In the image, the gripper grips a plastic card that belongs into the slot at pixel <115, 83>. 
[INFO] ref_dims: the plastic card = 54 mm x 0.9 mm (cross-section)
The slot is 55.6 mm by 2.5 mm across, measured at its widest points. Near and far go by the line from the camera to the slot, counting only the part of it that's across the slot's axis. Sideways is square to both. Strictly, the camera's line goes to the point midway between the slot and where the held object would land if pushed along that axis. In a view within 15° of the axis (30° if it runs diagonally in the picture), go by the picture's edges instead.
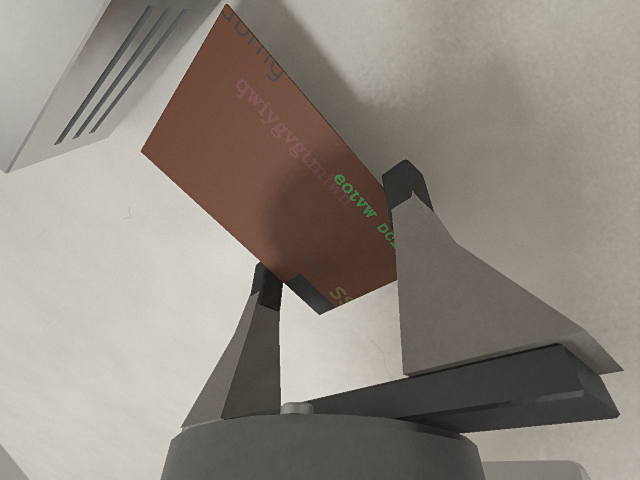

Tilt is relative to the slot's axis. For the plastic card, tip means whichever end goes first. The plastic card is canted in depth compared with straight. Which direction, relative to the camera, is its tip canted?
Away from the camera
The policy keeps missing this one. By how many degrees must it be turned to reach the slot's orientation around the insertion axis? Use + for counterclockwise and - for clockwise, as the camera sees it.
-3°
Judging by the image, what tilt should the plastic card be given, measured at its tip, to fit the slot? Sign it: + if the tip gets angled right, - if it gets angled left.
6°
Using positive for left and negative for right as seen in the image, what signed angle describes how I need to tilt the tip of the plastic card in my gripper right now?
-6°
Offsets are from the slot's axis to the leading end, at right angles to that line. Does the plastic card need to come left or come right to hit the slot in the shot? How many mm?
Left, 11.5 mm
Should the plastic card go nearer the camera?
No
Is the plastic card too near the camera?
Yes
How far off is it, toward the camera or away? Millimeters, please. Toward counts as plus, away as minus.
+5.0 mm
